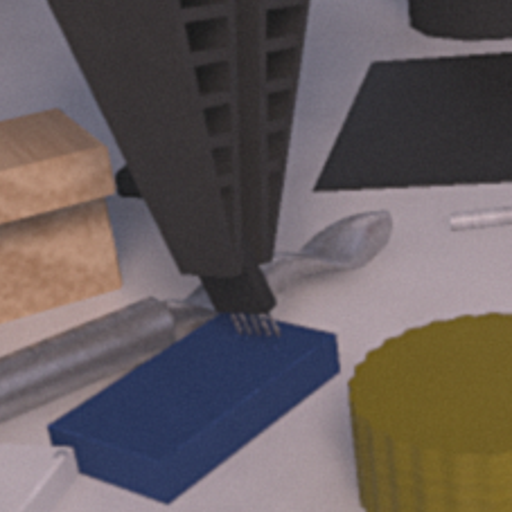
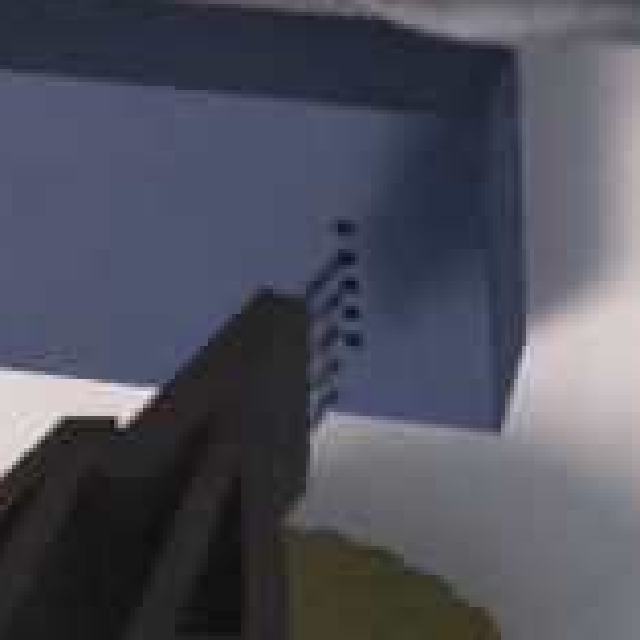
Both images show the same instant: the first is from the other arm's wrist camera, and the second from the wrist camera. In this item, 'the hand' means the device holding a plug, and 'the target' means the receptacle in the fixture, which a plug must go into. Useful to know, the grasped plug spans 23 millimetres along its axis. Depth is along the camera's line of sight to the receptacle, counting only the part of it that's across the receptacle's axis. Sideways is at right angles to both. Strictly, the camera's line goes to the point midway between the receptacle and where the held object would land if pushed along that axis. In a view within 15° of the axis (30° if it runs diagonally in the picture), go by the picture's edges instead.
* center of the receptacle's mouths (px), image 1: [255, 342]
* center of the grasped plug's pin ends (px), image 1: [259, 334]
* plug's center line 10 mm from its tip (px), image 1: [239, 292]
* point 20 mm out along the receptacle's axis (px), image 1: [241, 249]
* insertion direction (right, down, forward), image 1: [0.12, 0.86, 0.49]
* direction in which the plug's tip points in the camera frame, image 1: [0.38, 0.78, 0.50]
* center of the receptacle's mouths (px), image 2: [349, 286]
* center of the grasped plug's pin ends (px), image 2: [336, 330]
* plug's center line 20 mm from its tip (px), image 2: [153, 538]
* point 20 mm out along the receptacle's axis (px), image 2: [240, 548]
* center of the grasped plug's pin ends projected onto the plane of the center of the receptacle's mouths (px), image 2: [347, 303]
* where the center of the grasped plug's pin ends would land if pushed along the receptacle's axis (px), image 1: [260, 344]
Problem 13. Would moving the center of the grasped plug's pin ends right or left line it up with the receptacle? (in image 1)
left
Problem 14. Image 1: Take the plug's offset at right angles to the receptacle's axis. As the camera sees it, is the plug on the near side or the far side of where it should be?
the near side
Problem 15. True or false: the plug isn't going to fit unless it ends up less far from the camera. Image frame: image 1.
False
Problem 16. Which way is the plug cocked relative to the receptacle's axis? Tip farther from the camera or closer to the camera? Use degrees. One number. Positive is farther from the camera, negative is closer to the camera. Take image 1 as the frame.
+2
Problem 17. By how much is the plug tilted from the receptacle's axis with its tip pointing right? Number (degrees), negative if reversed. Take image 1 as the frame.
+16
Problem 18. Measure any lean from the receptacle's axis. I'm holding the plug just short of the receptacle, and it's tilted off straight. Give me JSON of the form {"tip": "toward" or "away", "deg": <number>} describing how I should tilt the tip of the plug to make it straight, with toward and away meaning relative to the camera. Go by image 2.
{"tip": "toward", "deg": 6}
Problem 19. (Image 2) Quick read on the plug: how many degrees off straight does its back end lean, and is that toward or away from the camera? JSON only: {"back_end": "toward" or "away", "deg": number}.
{"back_end": "toward", "deg": 6}
